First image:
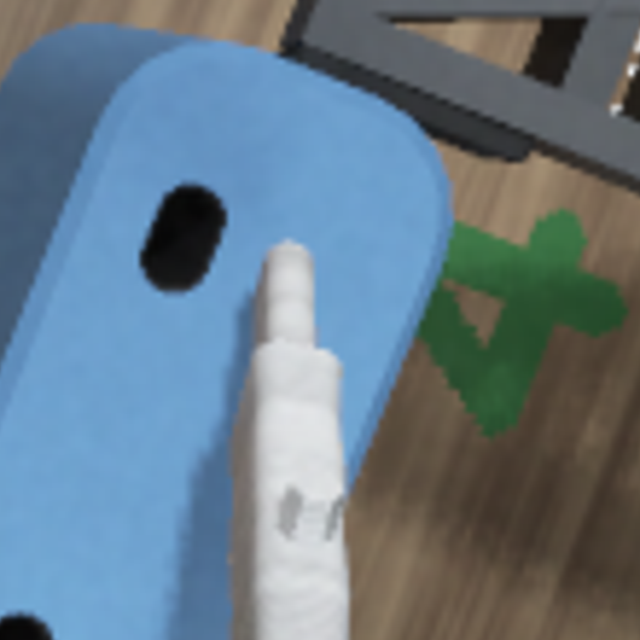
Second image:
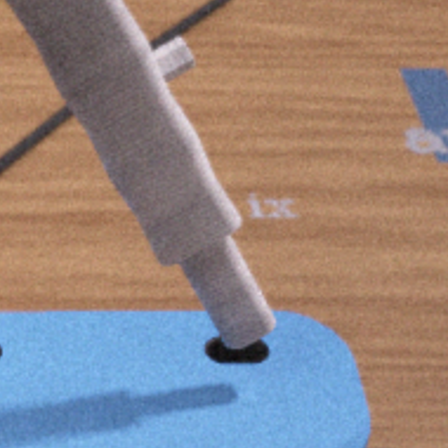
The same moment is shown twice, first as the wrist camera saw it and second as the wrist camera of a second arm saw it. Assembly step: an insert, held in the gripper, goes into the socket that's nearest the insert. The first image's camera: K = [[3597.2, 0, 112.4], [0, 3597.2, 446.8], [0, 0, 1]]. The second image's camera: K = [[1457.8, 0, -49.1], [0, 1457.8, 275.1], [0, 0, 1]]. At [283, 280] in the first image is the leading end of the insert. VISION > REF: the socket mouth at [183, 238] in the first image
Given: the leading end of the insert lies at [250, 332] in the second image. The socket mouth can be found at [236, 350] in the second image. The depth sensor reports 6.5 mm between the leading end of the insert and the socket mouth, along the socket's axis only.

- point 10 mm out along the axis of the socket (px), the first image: [218, 254]
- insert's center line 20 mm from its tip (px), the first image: [286, 488]
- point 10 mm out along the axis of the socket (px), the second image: [248, 270]
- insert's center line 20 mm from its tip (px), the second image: [162, 174]
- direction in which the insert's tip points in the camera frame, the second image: [0.48, 0.68, 0.56]
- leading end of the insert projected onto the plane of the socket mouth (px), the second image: [242, 383]
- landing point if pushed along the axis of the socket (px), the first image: [258, 269]
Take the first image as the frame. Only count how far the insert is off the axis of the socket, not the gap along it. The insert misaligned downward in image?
Yes
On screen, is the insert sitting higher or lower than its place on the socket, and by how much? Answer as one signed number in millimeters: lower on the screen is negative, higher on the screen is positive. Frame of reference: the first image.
-1.8 mm
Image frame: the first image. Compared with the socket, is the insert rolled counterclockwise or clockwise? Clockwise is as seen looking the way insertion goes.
counterclockwise
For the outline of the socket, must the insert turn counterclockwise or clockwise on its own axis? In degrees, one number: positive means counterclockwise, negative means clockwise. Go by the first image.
-13
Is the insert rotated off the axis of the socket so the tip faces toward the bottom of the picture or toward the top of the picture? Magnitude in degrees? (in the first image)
25 deg up
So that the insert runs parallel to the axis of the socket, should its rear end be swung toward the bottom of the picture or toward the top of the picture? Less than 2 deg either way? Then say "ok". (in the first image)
up
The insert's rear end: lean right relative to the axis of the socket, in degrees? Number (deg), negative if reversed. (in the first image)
-11
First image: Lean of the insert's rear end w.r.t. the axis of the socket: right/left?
left
